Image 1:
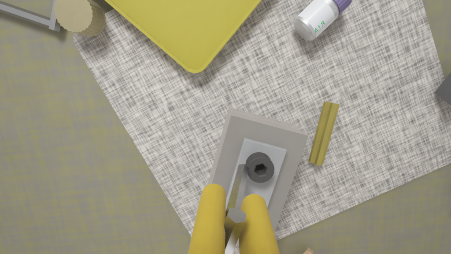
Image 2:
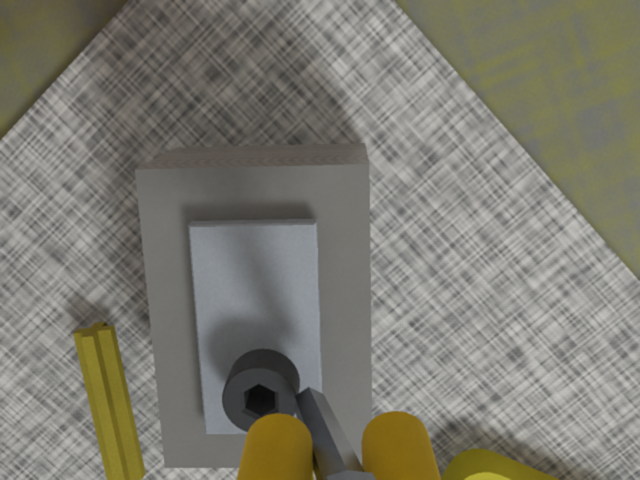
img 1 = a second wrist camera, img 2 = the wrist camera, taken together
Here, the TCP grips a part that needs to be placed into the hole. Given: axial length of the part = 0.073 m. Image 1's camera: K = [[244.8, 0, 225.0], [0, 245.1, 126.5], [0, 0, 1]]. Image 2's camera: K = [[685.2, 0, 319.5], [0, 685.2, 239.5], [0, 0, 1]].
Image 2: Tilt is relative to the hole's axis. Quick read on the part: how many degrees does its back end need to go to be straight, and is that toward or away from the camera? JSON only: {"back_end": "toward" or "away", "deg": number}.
{"back_end": "away", "deg": 16.4}
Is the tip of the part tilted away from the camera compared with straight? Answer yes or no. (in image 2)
yes
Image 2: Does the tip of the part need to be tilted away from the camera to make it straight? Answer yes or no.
no
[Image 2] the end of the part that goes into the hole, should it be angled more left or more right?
right
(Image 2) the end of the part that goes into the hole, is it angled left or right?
left
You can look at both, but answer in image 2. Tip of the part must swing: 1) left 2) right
2
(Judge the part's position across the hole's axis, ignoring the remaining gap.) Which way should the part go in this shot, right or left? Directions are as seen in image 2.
It should go left.
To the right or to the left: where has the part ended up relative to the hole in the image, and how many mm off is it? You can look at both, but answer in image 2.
To the right, 12.8 mm
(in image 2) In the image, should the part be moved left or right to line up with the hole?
Left
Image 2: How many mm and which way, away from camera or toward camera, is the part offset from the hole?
3.5 mm toward the camera.
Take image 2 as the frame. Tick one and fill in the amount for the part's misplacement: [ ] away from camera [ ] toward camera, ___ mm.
Toward camera, 3.5 mm
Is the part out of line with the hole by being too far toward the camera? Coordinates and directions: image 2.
Yes
